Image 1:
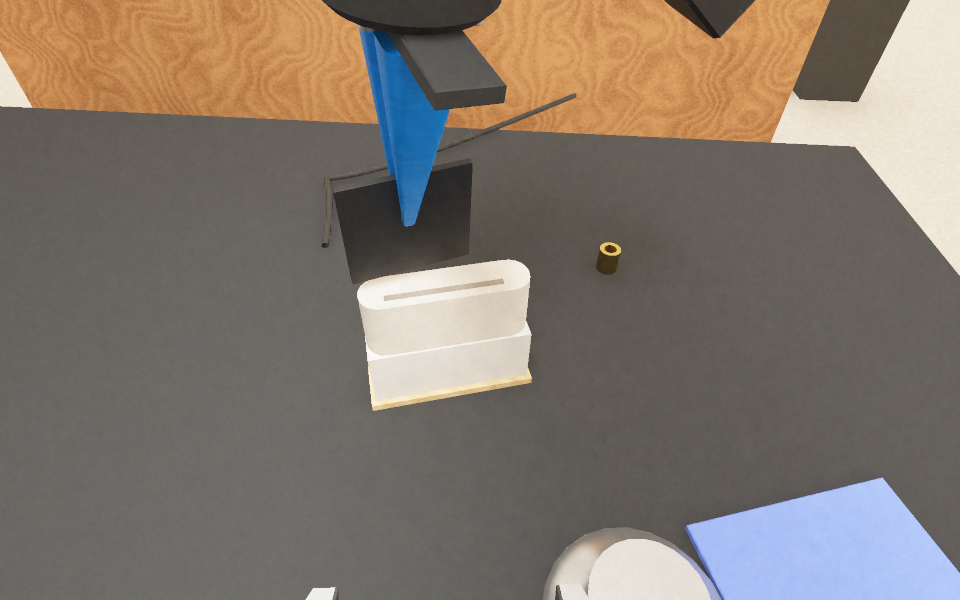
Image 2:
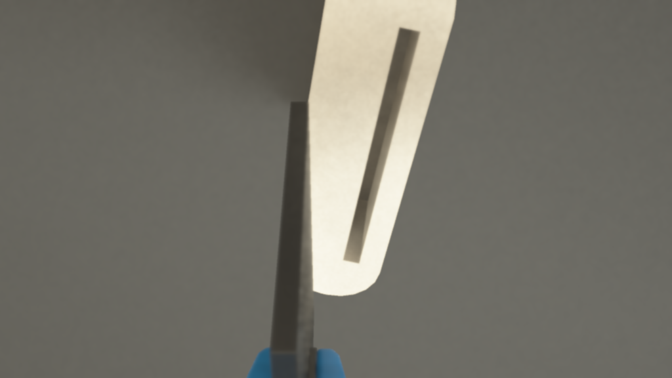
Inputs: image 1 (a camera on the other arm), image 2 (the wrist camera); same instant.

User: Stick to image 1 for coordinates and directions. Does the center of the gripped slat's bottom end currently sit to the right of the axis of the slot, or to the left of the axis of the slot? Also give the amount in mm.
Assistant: Left, 16 mm
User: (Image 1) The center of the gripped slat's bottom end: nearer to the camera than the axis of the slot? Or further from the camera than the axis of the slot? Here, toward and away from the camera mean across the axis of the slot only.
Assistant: Further
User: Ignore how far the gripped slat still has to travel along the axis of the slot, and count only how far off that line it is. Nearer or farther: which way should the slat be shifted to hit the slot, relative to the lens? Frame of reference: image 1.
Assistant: Nearer
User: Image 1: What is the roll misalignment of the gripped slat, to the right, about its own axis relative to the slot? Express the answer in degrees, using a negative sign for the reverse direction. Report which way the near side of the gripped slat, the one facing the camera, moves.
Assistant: 9
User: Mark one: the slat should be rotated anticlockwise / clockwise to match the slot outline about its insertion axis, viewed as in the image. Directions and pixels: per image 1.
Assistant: clockwise
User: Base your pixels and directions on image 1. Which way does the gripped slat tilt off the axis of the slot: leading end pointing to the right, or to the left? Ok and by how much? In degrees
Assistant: Left, 1°
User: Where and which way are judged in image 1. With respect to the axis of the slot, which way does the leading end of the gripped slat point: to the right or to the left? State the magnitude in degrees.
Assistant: Left, 1°
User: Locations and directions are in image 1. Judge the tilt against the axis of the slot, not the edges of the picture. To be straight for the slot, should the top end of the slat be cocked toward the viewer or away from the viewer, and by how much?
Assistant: Away from the viewer, 7°
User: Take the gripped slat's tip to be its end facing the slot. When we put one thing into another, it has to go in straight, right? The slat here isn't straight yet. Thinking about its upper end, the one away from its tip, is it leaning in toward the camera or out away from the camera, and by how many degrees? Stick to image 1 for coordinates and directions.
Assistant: In toward the camera, 7 degrees.
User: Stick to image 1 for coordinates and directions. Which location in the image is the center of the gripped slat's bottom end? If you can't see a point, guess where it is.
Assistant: (411, 266)
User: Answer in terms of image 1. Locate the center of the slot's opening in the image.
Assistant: (444, 289)
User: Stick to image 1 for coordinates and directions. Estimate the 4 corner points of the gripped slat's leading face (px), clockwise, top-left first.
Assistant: (351, 279), (466, 249), (468, 254), (352, 284)
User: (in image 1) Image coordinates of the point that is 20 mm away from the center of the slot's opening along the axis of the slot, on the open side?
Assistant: (443, 259)
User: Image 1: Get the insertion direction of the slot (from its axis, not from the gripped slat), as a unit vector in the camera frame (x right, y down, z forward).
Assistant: [-0.01, 0.72, 0.70]
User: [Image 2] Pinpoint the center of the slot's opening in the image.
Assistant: (376, 160)
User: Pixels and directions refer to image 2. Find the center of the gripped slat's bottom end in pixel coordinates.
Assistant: (303, 221)
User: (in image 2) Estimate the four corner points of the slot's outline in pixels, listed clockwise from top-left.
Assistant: (399, 27), (420, 31), (359, 263), (342, 260)
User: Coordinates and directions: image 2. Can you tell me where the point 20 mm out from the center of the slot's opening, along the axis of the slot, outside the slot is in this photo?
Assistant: (368, 222)
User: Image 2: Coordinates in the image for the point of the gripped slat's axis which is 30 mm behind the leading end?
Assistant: (298, 330)
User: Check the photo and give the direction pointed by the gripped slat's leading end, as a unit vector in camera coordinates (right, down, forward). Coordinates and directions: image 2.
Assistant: [0.00, -0.63, 0.78]
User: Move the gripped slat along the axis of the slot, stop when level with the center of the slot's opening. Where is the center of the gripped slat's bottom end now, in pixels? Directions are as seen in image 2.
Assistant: (308, 200)
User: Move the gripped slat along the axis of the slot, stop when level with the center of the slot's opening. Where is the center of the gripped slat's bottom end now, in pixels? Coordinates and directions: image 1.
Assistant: (412, 277)
